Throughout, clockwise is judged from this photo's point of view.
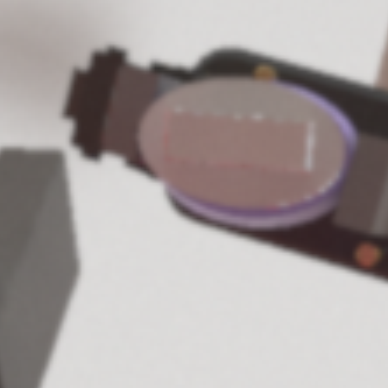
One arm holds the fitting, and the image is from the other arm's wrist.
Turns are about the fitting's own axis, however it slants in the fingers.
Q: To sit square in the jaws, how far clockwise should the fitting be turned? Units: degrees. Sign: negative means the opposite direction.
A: 12
